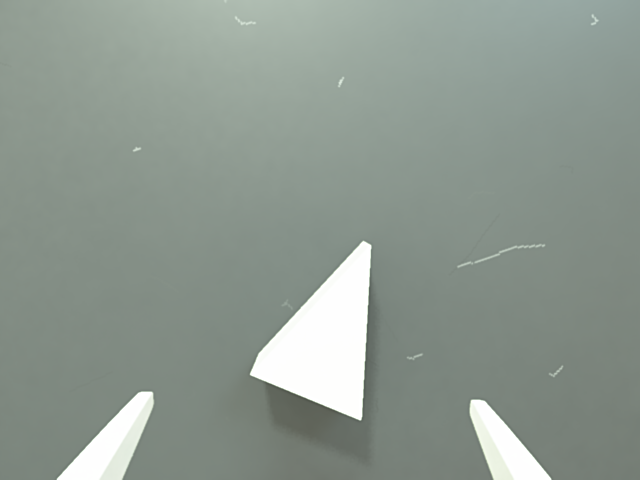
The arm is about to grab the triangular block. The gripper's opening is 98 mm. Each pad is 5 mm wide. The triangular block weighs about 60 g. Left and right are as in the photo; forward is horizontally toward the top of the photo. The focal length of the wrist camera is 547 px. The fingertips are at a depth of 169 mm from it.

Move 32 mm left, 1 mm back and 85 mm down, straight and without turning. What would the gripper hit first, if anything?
The triangular block

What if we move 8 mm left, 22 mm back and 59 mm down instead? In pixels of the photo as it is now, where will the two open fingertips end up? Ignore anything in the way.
(178, 402) and (412, 408)

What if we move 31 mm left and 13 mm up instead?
(30, 413) and (375, 422)

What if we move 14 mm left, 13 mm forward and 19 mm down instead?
(127, 341) and (413, 349)

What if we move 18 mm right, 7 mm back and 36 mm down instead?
(230, 384) and (490, 390)

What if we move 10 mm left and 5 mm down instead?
(124, 392) and (433, 400)

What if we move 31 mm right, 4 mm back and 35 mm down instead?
(265, 377) and (527, 384)
